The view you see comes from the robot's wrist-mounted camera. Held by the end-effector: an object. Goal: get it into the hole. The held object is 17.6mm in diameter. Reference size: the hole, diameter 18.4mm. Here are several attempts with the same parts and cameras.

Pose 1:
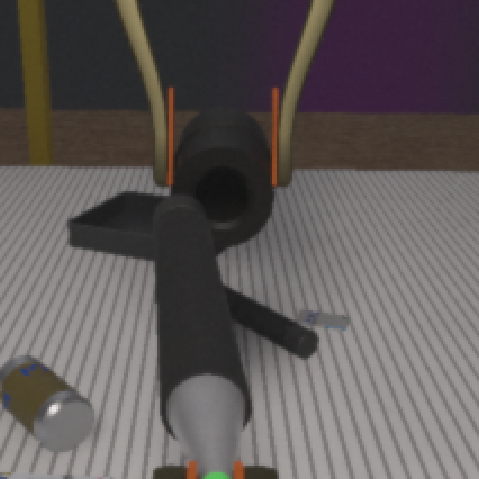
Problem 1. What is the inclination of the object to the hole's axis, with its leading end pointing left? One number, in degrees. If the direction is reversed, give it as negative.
5.8
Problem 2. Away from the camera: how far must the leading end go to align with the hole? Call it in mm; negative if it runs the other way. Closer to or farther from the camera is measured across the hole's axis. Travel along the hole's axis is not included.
-5
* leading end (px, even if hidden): (179, 219)
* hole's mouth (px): (221, 198)
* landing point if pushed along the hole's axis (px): (181, 208)
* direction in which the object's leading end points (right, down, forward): [-0.06, -0.39, 0.92]

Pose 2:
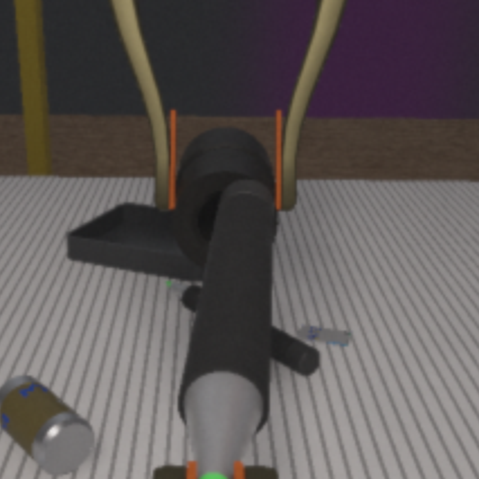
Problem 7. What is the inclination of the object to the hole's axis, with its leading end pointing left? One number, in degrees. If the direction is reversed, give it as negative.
-3.8
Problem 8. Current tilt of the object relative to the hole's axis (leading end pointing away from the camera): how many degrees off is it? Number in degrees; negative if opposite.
-2.6
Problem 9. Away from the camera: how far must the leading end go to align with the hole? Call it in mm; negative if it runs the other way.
7
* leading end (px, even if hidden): (246, 204)
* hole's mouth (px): (225, 223)
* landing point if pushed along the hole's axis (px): (246, 200)
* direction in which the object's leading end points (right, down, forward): [0.10, -0.42, 0.90]

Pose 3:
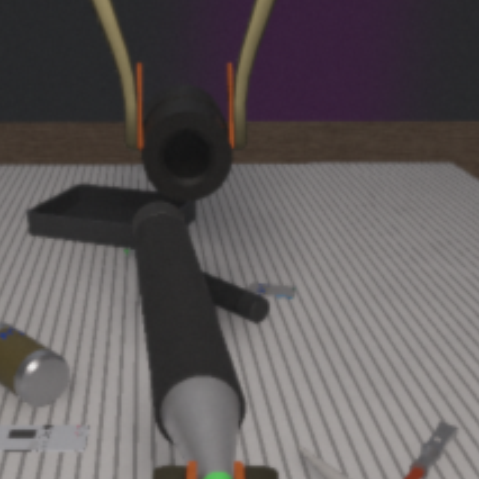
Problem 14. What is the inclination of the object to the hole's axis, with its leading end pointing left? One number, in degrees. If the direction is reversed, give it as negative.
4.0
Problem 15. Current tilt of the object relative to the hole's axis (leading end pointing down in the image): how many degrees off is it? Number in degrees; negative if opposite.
-0.3
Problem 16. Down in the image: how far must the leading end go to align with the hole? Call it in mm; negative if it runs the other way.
-11
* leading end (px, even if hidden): (158, 226)
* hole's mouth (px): (187, 157)
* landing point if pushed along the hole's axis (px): (158, 184)
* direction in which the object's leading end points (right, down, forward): [-0.11, -0.37, 0.92]

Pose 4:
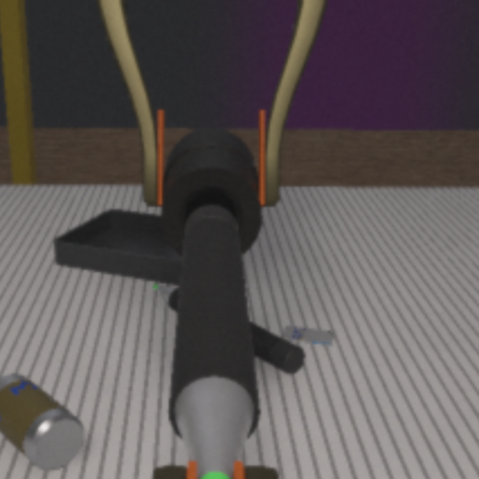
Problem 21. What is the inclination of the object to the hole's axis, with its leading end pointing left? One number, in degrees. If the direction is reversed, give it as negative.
0.0
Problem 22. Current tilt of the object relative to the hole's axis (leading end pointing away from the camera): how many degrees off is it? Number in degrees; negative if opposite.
0.0
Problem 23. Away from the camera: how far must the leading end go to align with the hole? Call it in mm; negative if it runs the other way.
0
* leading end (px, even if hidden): (211, 230)
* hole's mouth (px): (211, 217)
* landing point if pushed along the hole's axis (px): (211, 217)
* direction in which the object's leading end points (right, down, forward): [0.01, -0.36, 0.93]

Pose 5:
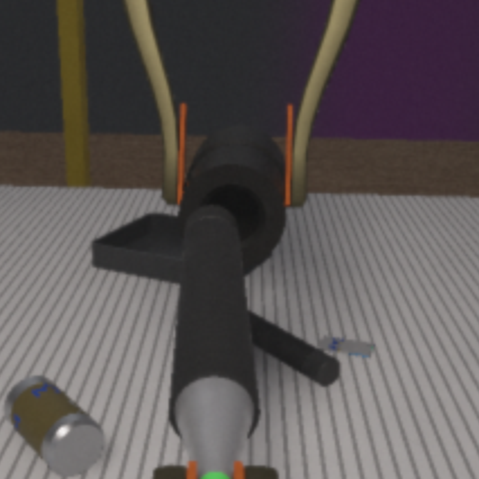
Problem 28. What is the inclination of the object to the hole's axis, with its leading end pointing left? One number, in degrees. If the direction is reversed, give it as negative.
4.2
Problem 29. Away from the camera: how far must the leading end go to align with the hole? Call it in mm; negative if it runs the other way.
-5
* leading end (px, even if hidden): (211, 230)
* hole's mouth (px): (231, 217)
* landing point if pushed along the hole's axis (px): (211, 229)
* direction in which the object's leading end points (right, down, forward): [0.01, -0.36, 0.93]

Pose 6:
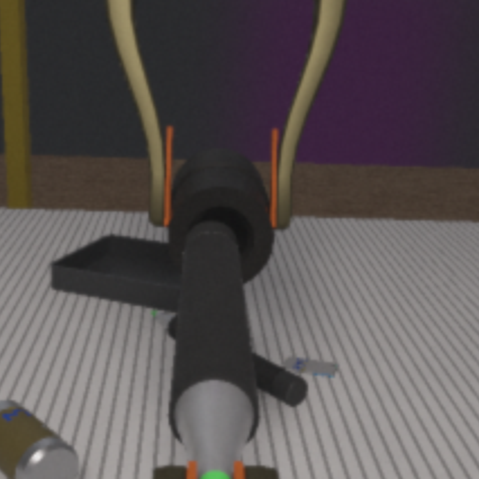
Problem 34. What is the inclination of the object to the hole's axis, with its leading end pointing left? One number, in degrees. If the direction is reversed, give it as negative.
0.0
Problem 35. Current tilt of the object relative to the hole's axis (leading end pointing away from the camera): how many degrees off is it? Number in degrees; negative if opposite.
0.0
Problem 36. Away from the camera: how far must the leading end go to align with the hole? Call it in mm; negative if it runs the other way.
-2
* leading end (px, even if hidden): (211, 246)
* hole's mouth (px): (220, 239)
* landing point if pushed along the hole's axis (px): (211, 245)
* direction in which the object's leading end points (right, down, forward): [0.01, -0.32, 0.95]

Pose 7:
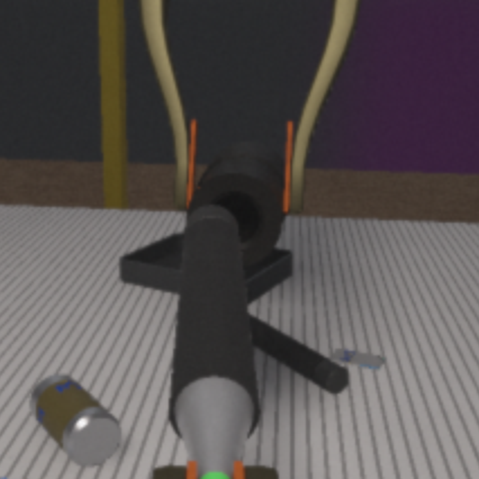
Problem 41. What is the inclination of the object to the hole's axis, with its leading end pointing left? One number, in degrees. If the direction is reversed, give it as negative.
7.1
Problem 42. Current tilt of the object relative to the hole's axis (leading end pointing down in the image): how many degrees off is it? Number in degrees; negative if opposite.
-2.9
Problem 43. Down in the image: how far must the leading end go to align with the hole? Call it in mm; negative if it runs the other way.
4
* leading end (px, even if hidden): (211, 230)
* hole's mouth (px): (233, 221)
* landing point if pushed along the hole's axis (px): (220, 210)
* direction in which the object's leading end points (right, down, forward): [0.01, -0.36, 0.93]

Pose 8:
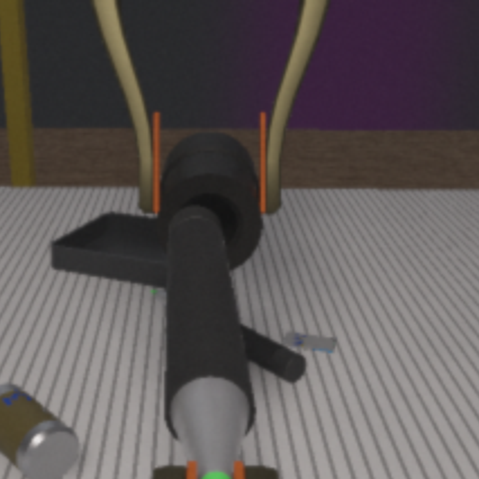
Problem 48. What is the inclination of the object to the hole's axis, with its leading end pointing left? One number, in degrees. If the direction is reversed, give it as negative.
2.3
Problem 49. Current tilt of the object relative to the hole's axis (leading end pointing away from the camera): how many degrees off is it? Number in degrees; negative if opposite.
0.1
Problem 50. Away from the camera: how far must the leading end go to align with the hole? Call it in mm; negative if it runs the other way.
-1
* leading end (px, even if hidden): (195, 230)
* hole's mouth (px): (209, 225)
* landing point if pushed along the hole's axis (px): (195, 228)
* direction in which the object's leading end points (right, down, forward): [-0.03, -0.36, 0.93]
